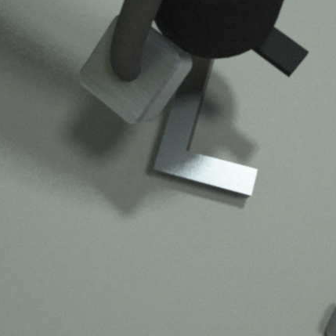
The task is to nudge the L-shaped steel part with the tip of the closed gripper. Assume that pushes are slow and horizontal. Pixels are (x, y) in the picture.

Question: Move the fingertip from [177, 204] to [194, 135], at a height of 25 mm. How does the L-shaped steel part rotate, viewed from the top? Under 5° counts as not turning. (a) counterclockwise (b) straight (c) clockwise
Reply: b
